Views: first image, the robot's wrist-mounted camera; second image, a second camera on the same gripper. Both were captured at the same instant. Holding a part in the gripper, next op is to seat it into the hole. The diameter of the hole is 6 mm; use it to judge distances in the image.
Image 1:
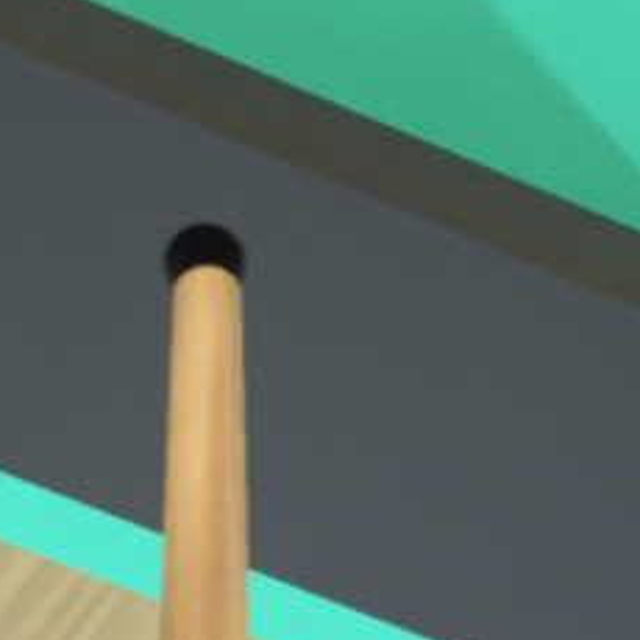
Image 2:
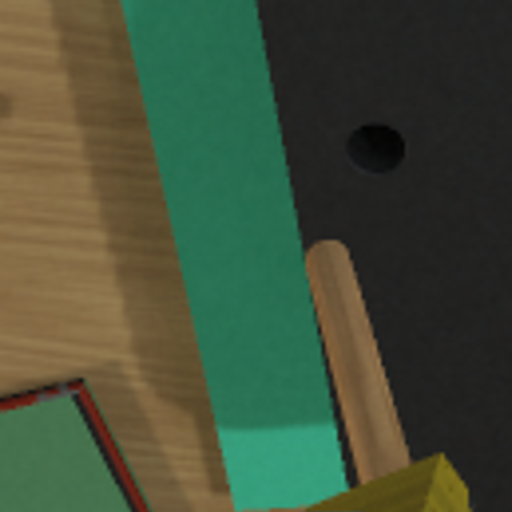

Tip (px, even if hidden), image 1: (207, 291)
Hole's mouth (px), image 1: (204, 262)
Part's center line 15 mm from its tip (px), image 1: (206, 442)
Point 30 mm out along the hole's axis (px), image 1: (194, 421)
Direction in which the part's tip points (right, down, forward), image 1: [-0.02, -0.44, 0.90]
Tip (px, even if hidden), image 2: (326, 257)
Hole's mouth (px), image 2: (376, 150)
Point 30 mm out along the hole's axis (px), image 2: (349, 324)
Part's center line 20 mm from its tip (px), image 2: (354, 359)
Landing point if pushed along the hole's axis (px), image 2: (343, 160)
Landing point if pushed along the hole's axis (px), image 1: (211, 216)

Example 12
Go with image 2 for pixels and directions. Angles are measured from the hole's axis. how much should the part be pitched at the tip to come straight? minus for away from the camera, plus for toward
+10.1°

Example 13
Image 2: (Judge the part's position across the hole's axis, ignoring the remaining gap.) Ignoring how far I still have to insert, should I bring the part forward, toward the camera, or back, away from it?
I should bring it forward.

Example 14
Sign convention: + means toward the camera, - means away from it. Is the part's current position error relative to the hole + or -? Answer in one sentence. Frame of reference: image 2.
The error is -.

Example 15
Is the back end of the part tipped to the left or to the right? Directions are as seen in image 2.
right

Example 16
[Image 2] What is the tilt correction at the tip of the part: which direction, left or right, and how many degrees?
Right, 11.3°

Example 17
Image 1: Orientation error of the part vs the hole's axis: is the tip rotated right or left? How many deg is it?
1.4 deg left

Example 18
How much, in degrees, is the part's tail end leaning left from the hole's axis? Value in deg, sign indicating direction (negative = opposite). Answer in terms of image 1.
-1.4
